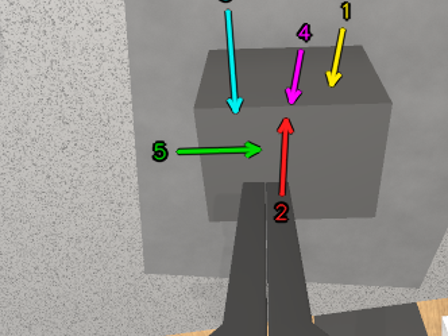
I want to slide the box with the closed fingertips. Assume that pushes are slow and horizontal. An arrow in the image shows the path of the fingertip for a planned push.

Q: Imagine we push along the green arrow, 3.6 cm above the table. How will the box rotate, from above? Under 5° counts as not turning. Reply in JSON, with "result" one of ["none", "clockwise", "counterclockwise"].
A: {"result": "counterclockwise"}
